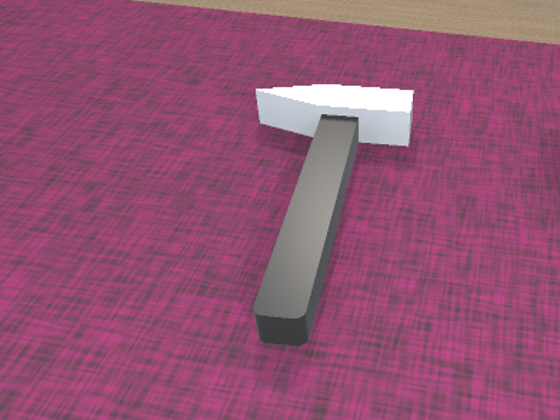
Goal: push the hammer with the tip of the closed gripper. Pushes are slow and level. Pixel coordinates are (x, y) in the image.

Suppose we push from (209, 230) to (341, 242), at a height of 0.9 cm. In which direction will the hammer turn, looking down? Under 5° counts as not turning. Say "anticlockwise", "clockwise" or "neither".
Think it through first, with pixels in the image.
In the image, it goes mostly right.
The center of mass is at (346, 121).
The push's line passes below the center of mass.
Pushing right, below the center of mass, turns it counterclockwise.
Answer: anticlockwise
